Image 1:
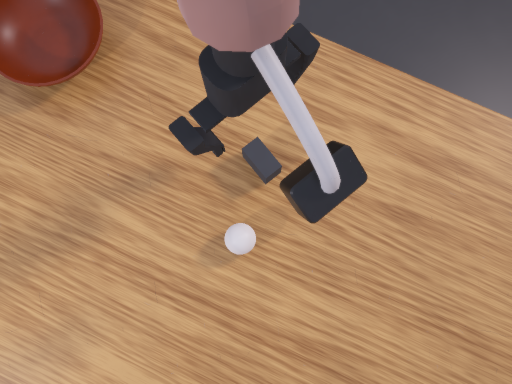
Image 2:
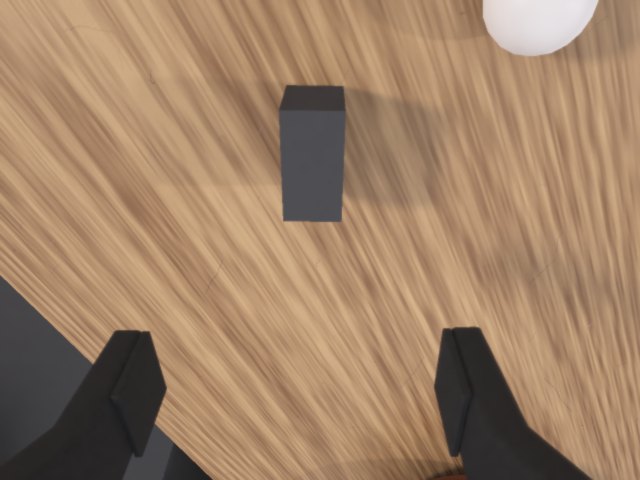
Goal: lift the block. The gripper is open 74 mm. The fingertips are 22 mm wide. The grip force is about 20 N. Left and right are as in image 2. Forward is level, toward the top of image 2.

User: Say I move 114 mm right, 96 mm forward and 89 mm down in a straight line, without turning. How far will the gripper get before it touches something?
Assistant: About 148 mm
